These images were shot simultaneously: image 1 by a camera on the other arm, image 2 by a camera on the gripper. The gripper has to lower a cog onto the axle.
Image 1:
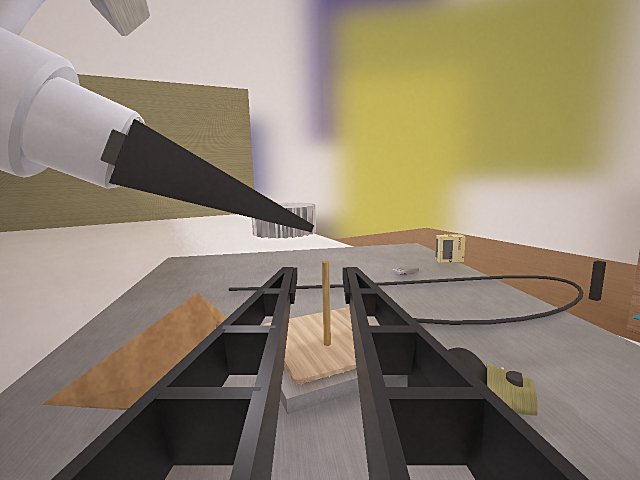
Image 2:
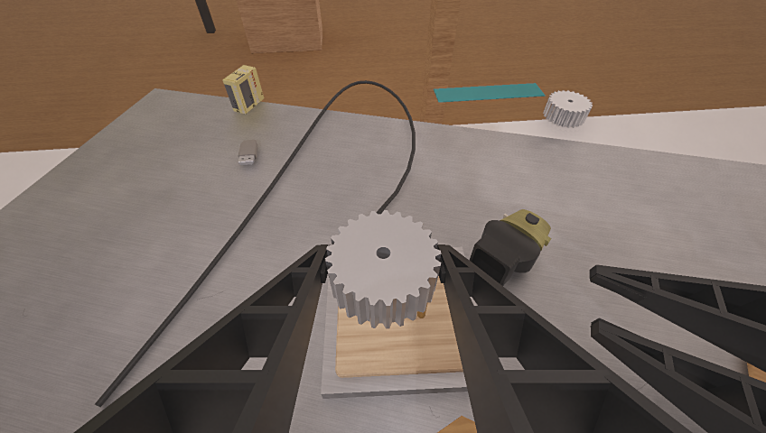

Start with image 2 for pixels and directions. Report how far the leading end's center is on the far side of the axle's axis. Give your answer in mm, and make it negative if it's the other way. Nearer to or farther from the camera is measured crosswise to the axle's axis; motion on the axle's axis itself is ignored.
-24.0
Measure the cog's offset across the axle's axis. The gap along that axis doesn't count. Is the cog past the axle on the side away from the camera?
No
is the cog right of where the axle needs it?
no
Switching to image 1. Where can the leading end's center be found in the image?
x=284, y=232
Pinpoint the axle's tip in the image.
x=325, y=261
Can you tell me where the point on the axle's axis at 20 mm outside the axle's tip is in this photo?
x=324, y=232
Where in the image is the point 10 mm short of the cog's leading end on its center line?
x=284, y=218
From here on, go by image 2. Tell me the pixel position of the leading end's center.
x=383, y=278
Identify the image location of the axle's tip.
x=431, y=261
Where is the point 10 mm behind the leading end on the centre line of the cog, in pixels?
x=383, y=266
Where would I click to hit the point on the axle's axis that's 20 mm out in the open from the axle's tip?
x=435, y=237
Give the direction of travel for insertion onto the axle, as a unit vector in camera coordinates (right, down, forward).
[0.00, 0.66, 0.75]
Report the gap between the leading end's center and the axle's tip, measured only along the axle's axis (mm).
18.1
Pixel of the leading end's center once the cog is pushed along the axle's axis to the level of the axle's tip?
x=383, y=299
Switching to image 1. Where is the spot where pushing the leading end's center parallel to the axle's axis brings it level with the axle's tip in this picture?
x=285, y=257
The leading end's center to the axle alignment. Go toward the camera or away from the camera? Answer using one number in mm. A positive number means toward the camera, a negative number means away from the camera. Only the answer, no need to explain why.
+16.6
